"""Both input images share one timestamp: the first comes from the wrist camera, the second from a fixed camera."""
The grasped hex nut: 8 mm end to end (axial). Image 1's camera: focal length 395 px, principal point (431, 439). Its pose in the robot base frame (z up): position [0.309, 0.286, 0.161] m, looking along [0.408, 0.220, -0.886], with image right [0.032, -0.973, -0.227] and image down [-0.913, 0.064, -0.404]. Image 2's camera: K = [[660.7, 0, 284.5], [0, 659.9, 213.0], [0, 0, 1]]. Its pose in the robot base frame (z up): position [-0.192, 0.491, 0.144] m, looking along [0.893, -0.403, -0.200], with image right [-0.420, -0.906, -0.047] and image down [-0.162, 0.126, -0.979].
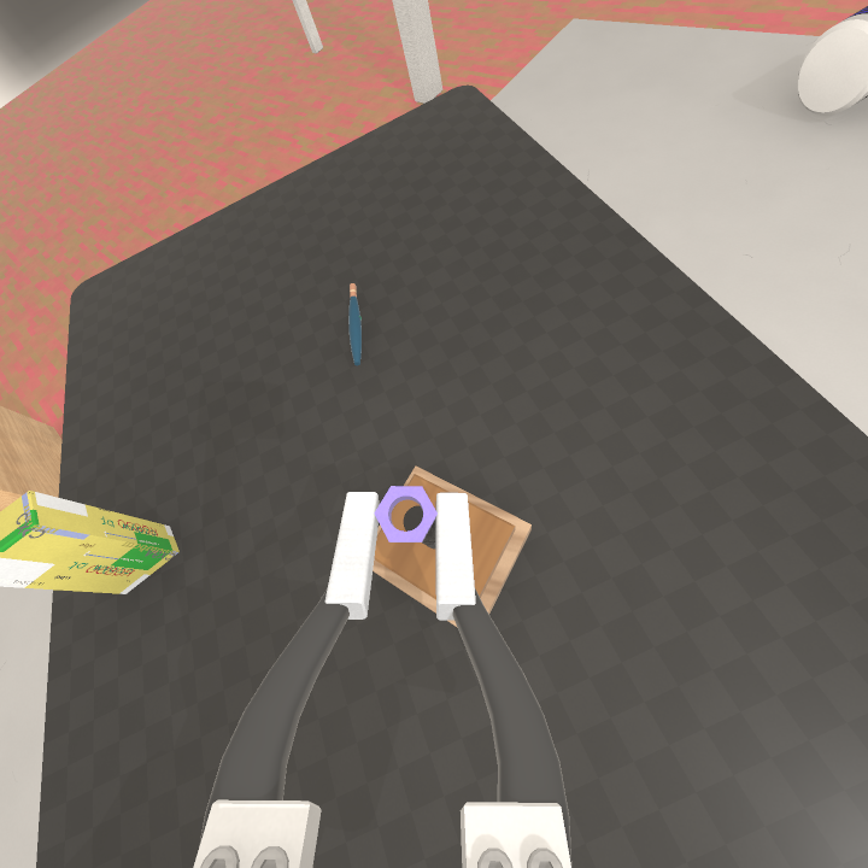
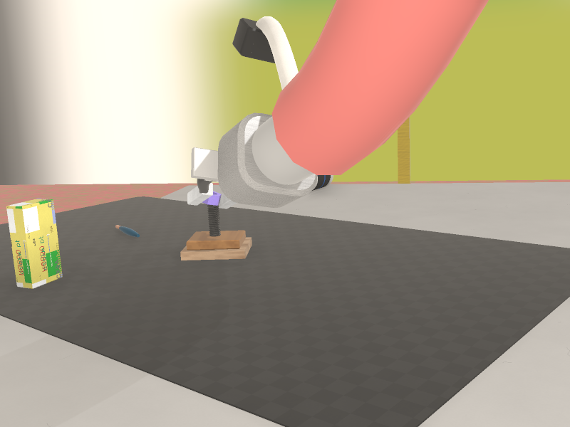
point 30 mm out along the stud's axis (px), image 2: (210, 169)
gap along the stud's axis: 2 mm
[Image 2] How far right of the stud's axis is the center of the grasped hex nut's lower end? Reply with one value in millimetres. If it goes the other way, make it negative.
-3
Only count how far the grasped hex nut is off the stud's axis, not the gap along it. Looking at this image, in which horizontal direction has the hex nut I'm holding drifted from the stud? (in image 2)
To the left.
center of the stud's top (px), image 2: (213, 204)
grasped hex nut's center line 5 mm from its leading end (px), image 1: (406, 514)
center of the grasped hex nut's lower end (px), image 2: (209, 202)
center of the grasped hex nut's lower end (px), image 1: (407, 516)
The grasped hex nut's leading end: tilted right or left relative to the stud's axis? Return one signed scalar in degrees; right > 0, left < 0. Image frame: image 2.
-15
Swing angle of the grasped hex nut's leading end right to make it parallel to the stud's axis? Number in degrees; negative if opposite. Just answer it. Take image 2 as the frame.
15
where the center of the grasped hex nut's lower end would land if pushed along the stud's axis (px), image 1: (409, 517)
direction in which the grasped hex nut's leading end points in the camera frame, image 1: [-0.01, 0.28, 0.96]
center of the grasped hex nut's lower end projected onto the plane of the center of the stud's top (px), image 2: (209, 205)
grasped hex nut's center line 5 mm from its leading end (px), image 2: (210, 196)
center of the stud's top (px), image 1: (417, 520)
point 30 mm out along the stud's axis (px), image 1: (386, 493)
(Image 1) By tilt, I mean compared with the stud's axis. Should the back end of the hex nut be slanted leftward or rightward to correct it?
It should be slanted leftward.
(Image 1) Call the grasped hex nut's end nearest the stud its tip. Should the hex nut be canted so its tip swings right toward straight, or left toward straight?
Right
